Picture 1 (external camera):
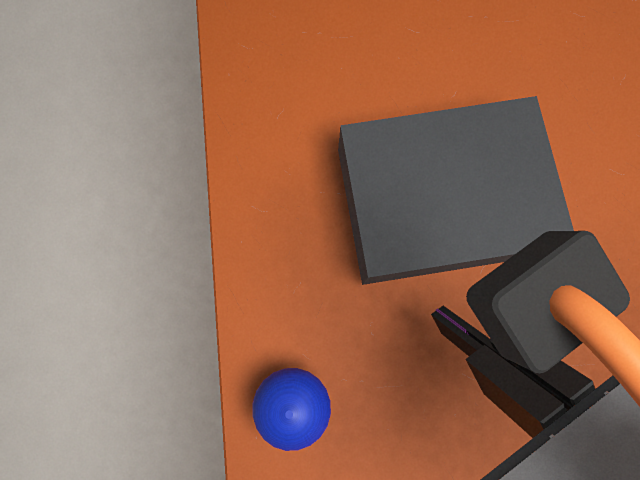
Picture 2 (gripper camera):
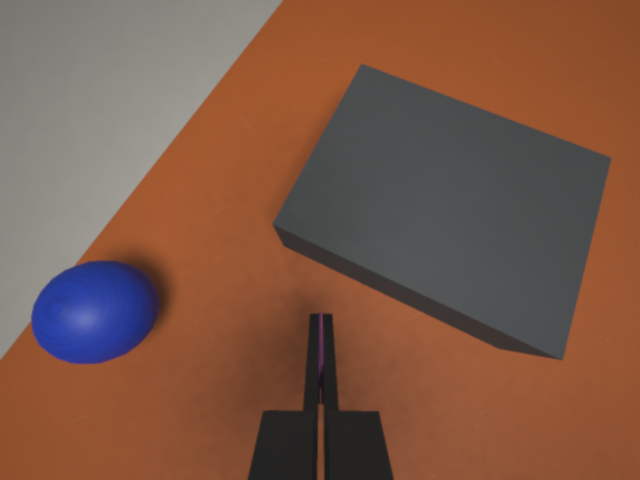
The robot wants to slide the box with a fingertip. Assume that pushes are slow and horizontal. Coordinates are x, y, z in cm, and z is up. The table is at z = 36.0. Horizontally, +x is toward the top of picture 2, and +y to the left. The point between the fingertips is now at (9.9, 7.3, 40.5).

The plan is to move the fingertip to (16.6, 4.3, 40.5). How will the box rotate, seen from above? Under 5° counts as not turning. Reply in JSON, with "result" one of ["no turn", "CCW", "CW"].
{"result": "CW"}

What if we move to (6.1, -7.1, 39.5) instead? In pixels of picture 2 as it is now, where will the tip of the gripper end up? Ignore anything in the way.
(606, 406)

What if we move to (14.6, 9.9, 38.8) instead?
(278, 247)

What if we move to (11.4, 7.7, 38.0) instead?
(314, 302)

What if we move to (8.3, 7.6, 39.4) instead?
(316, 359)
